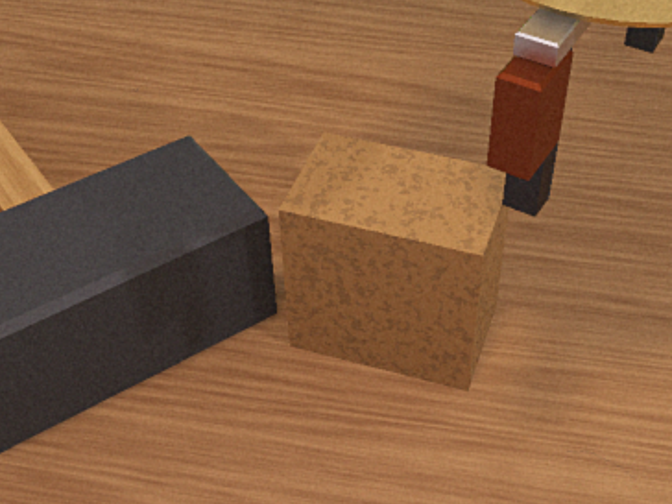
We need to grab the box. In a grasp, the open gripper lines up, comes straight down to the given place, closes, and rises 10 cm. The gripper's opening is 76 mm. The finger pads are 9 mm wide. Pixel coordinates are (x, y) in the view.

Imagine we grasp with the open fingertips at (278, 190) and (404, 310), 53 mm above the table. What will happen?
It slips out as the fingers close.
